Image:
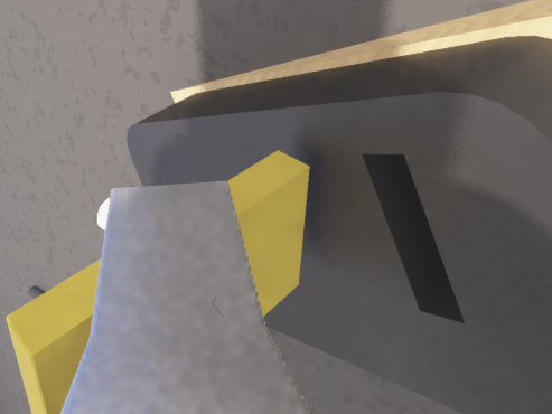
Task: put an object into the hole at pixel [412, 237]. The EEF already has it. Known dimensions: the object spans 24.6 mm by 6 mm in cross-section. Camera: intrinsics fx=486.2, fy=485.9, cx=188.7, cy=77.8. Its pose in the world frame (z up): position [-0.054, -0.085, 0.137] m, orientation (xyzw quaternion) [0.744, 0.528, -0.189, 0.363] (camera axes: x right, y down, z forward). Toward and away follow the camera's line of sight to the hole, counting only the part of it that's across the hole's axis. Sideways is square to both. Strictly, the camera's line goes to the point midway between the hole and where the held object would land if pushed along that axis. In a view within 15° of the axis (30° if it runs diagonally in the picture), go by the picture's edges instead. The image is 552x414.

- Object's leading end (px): (289, 219)
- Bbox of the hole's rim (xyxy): [361, 154, 465, 323]
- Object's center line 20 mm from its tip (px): (200, 286)
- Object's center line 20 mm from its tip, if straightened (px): (199, 292)
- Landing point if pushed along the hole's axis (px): (303, 208)
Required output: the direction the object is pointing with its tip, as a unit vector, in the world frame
[0.06, 0.10, -0.99]
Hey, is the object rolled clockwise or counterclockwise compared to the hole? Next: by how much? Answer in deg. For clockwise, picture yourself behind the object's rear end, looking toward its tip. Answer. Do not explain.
27° clockwise
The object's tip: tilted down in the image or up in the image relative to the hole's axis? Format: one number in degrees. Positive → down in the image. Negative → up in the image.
1
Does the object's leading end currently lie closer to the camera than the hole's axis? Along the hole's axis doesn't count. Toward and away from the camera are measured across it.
No
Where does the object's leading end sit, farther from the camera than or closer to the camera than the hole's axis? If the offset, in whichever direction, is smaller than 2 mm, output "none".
Farther
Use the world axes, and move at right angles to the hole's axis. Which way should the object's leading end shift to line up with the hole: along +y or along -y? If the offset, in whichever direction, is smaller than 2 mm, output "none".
+y
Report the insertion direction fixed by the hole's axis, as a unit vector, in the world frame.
[0.00, 0.15, -0.99]
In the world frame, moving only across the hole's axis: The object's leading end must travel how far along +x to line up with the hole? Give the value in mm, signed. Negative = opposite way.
2.3
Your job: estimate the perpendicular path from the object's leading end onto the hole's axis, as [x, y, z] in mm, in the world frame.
[2.3, 19.0, 2.9]
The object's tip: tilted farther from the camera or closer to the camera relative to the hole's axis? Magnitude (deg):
4° farther
